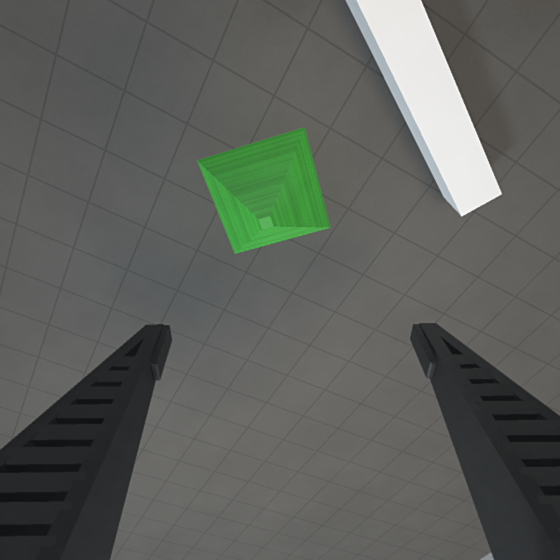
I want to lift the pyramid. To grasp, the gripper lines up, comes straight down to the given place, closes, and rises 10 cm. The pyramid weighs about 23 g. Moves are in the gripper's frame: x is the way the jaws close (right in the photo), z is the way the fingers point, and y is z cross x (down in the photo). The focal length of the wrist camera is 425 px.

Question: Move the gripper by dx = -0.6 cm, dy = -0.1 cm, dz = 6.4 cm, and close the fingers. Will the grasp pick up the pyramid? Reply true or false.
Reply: false

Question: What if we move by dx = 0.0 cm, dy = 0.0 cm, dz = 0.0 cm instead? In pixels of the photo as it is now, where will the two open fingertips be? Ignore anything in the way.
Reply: (171, 332) and (410, 330)

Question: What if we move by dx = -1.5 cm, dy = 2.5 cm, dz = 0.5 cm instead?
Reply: (137, 383) and (346, 381)
